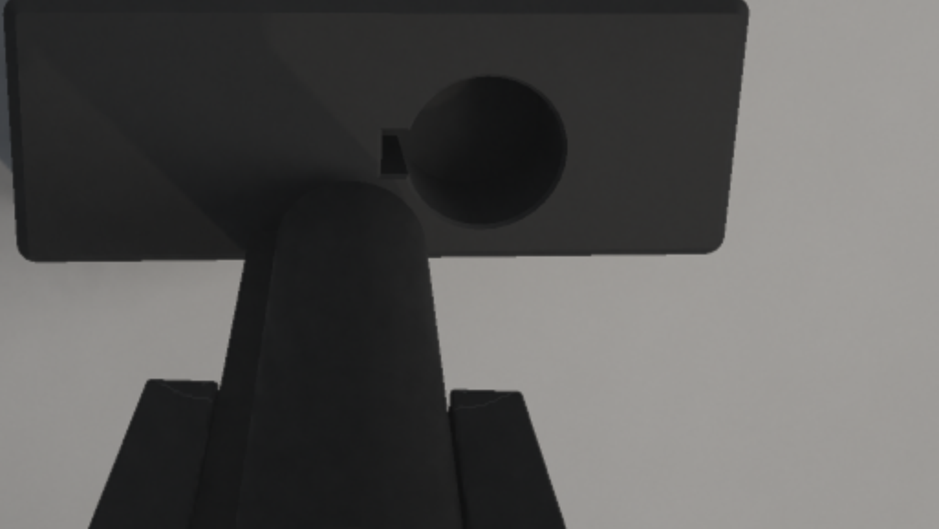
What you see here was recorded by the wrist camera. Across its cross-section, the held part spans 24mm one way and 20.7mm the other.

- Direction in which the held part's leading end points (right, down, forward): [0.01, -0.26, 0.96]
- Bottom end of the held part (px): (350, 251)

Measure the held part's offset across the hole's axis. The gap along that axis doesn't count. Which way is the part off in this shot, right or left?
It's off to the left.

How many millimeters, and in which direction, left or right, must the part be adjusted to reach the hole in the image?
21 mm, right
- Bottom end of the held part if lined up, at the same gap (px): (489, 161)
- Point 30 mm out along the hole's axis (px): (534, 255)
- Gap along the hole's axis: 3 mm
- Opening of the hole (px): (485, 153)

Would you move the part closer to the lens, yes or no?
Yes

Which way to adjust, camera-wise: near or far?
Near.
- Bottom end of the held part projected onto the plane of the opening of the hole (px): (349, 241)
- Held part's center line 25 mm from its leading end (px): (349, 353)
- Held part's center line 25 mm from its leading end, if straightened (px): (365, 351)
